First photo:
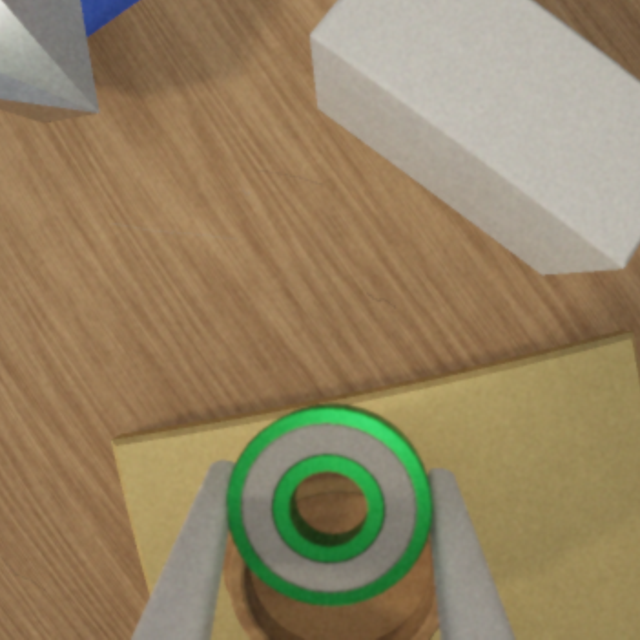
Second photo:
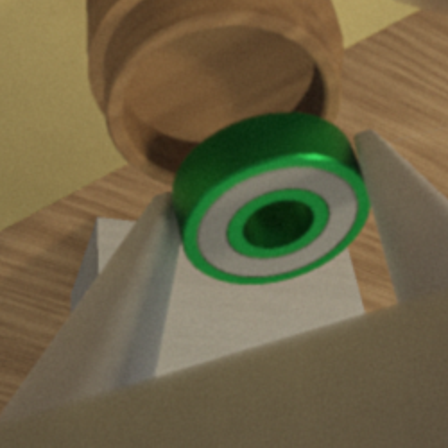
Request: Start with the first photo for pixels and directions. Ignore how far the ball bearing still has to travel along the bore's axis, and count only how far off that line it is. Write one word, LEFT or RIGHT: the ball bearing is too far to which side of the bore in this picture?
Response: LEFT
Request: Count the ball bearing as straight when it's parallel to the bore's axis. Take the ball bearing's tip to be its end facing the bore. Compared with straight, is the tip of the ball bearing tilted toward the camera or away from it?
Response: The tip is tilted 5° away from the camera.
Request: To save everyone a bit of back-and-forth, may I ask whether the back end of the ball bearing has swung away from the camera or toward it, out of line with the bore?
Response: Toward
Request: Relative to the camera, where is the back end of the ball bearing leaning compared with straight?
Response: Toward the camera
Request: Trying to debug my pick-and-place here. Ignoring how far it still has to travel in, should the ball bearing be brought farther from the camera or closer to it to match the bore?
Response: Farther
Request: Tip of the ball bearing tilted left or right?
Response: Right
